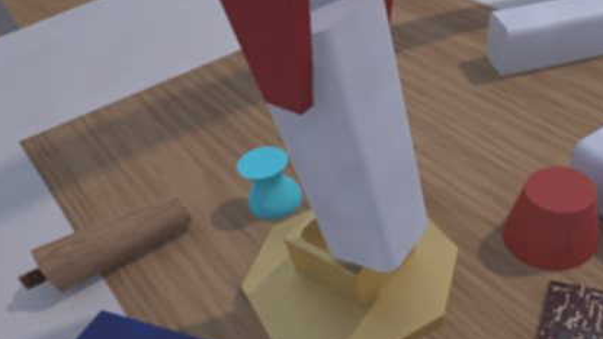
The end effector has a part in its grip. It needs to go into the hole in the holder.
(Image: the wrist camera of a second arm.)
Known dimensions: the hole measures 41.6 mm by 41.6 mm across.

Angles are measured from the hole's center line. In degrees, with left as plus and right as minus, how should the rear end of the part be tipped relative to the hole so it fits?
-6.0°

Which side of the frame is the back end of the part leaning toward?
Left

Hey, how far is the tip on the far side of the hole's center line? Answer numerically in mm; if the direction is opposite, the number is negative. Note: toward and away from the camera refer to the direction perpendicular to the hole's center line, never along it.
-19.8

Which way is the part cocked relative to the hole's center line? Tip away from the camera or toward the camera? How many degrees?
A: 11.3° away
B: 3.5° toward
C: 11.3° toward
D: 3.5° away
B

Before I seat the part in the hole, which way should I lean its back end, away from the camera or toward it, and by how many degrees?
Toward the camera, by 3.5 degrees.

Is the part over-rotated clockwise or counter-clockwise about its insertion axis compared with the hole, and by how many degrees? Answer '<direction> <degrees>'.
counter-clockwise 4.9

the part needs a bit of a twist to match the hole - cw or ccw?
cw
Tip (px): (379,236)
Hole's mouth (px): (348,226)
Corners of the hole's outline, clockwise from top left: (295,236), (343,192), (401,217), (354,266)
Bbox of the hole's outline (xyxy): [295, 192, 401, 266]
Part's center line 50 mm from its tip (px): (353,153)
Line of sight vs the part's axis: 48.4°
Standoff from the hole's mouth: 8.2 mm
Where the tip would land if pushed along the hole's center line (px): (380,247)
